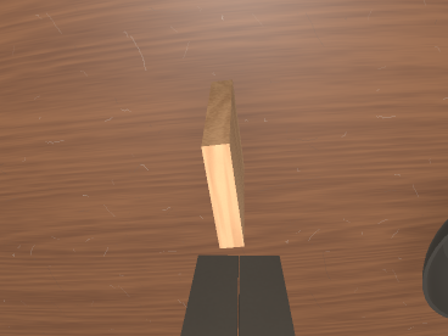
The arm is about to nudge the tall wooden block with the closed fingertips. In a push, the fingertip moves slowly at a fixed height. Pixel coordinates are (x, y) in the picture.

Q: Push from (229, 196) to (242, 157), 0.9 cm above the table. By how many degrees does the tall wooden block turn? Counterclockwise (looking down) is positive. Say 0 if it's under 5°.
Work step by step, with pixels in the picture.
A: In the picture, it goes mostly up.
The center of mass is at (226, 157). Projected to the push's height, it's at (228, 132).
The push's line passes right of the center of mass.
Pushing up, right of the center of mass, turns it counterclockwise.
Answer: 8
